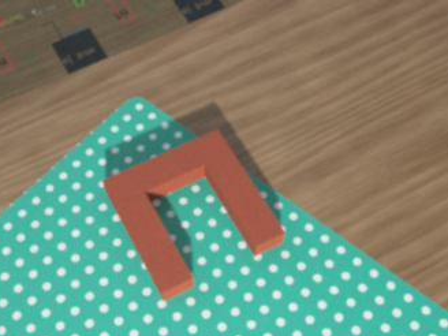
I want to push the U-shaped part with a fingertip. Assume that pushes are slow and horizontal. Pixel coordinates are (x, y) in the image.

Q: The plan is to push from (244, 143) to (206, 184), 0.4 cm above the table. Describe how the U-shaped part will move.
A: It slides along with almost no turn.
